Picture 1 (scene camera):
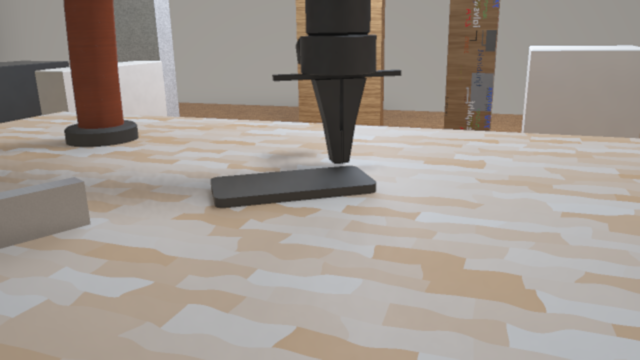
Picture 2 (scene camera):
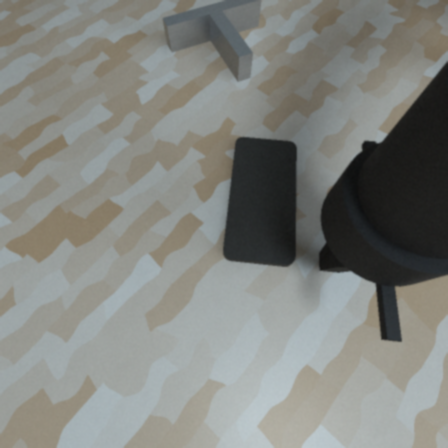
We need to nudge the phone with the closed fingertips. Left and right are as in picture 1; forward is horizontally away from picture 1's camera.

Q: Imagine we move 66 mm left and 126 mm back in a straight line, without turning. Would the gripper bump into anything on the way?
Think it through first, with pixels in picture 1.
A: Path of the gripper's tip: (339, 162) to (262, 202)
Height above the table: 4 mm to 4 mm
After 30 mm, a finger hits the phone at (328, 167).
Answer: Yes.
